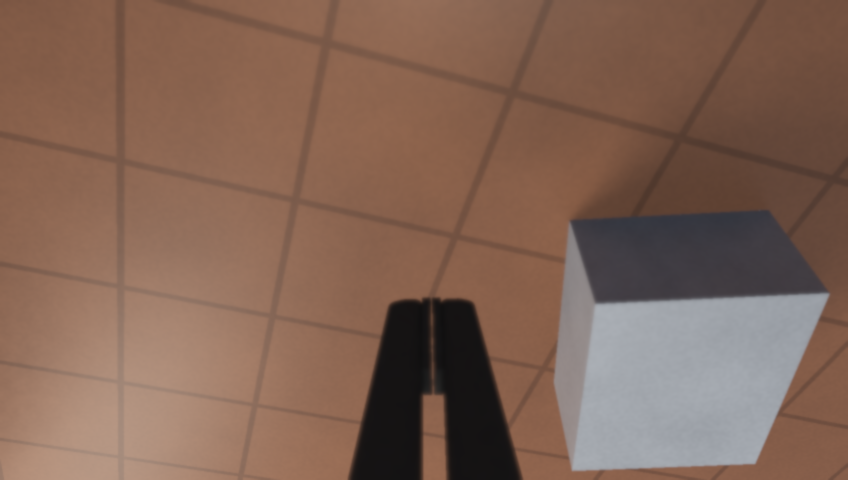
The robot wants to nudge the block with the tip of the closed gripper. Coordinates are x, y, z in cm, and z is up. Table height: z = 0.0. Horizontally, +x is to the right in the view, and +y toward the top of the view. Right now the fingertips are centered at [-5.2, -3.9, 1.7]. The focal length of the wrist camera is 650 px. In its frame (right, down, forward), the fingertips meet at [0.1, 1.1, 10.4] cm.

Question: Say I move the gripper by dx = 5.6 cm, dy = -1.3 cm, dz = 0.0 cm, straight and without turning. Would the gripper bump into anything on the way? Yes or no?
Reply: Yes

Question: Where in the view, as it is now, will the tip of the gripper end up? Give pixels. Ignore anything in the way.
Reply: [754, 360]
